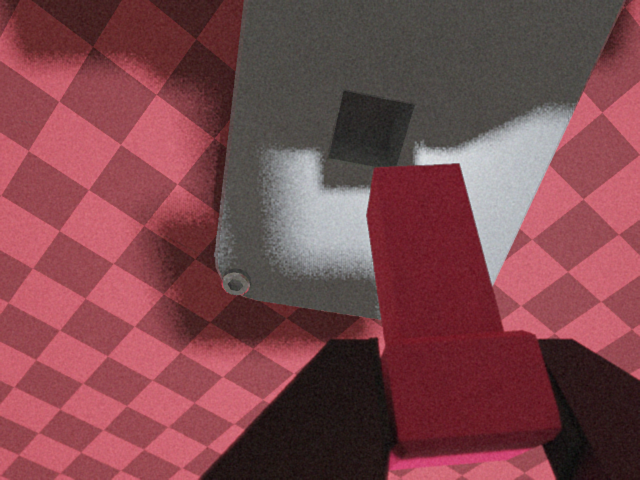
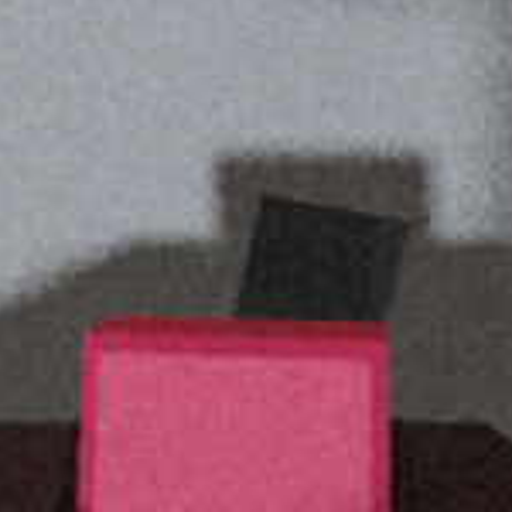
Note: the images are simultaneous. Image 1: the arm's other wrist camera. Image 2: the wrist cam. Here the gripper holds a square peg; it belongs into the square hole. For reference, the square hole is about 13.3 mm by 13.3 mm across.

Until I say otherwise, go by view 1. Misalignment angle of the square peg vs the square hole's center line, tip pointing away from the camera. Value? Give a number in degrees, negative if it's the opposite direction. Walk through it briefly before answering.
If it were straight, the square peg would be seen about 28° from end-on
It's seen about 56° from end-on
Its tail end leans 56 - 28 = 28° away from the camera, so its tip points towards the camera
Final answer: -28
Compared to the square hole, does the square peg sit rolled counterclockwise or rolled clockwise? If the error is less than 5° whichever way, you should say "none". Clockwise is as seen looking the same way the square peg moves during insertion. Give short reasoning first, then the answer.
Across its tip, its midline runs from (369, 191) to (449, 186)
Matched to the square hole, that would run from (370, 186) to (447, 191)
So it's rolled about 12° counterclockwise
Final answer: counterclockwise
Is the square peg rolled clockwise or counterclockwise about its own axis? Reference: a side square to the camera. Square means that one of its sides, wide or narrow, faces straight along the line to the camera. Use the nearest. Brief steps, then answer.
Across its tip, its midline runs from (369, 191) to (449, 186)
Square to the camera, that would run from (369, 197) to (450, 180)
So it's rolled about 15° clockwise
Final answer: clockwise
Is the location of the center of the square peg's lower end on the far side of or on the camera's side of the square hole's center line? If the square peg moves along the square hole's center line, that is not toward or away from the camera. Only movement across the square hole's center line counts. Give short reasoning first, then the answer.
View 1: tip at (409, 188), square hole at (370, 133)
View 2: tip at (273, 405), square hole at (320, 276)
Let g be the gap along the axis, d the offset away from view 1's camera, and s the offset to the right in view 1
s ≈ 3.9 mm
In view 1 it looks 9.7 mm out along the axis: 0.37 g + 0.93 d - 0.05 s = 9.7
In view 2 it looks 9.3 mm out along the axis: 0.53 g - 0.83 d + 0.18 s = 9.3
Solving: g = 20.3 mm, d = 2.6 mm
Final answer: far side
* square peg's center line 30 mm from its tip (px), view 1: (447, 380)
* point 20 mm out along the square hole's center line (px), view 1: (380, 180)
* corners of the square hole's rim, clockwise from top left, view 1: (343, 91), (415, 105), (395, 171), (328, 158)
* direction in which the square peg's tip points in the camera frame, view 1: [-0.08, -0.87, 0.49]
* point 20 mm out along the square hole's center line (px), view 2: (331, 419)
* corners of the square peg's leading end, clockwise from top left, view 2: (194, 316), (355, 321), (355, 496), (190, 490)
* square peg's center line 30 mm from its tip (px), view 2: (243, 475)
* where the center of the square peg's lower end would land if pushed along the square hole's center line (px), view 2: (269, 261)
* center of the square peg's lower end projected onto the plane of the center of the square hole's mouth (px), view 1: (394, 140)
